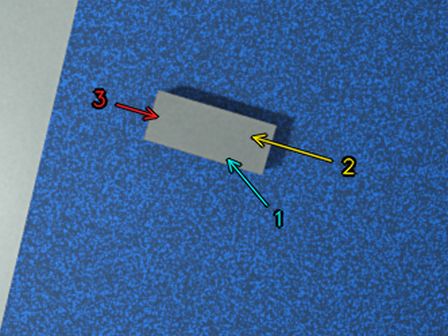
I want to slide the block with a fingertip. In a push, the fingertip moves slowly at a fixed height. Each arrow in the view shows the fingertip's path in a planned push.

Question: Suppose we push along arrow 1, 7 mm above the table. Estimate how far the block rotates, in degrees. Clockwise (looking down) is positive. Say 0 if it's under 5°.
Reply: -10
